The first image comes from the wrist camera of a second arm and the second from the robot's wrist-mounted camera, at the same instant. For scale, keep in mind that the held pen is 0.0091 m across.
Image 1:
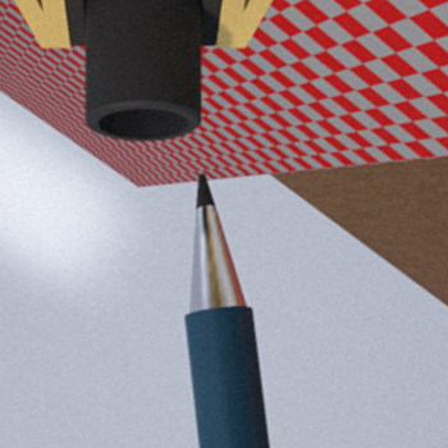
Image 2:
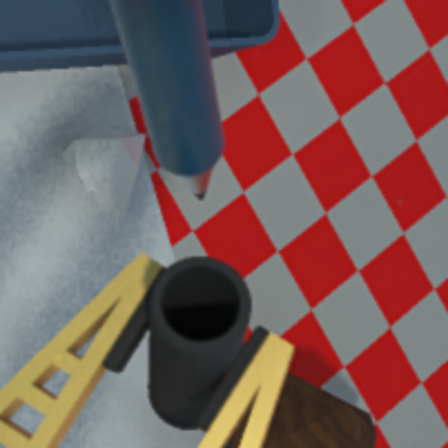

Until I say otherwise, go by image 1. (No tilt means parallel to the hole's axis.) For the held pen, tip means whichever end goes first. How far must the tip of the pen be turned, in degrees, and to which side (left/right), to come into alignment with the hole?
6 degrees, right
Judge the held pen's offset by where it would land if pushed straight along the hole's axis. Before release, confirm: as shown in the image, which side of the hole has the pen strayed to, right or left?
Right
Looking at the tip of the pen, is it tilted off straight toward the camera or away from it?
Away
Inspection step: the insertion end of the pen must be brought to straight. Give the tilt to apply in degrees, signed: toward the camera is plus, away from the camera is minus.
3°
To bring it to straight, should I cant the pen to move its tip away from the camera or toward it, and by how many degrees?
Tip toward the camera, 3°
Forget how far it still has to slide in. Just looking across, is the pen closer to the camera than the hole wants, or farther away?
farther away
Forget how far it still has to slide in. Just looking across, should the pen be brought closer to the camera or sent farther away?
closer
